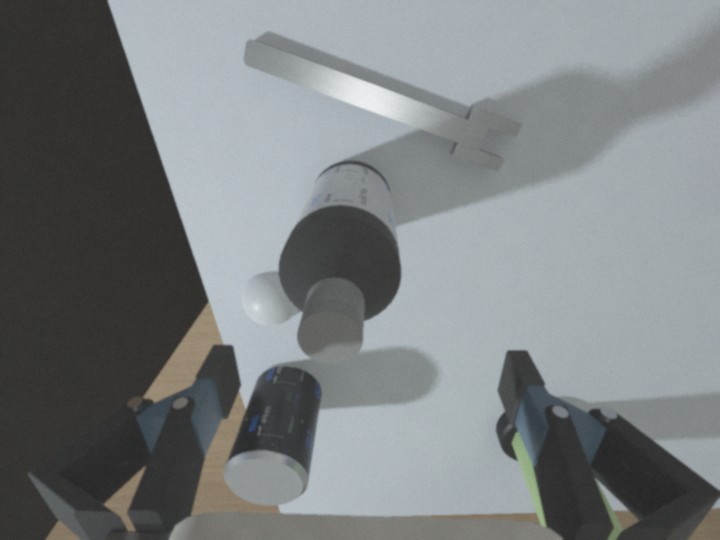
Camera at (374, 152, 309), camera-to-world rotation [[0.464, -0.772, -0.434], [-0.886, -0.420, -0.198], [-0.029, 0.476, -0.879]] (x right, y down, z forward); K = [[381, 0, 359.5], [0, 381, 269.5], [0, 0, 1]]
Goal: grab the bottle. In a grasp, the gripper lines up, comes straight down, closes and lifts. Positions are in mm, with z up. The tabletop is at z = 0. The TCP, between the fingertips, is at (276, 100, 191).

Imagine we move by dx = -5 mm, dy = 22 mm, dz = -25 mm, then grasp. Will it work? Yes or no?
Yes

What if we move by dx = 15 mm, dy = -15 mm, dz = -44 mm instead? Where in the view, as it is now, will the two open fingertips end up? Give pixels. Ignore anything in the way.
(302, 296) and (518, 300)

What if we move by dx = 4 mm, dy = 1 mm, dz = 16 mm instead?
(226, 385) and (518, 392)

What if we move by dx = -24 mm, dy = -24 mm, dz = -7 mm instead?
(275, 407) and (507, 413)

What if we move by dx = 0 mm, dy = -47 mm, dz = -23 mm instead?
(342, 368) and (565, 373)

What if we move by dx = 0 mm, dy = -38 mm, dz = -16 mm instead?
(324, 371) and (556, 376)

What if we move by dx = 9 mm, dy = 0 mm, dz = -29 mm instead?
(262, 311) and (494, 315)

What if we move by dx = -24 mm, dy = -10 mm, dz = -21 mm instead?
(255, 375) and (475, 380)

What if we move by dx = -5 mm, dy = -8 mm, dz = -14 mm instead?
(260, 358) and (500, 363)
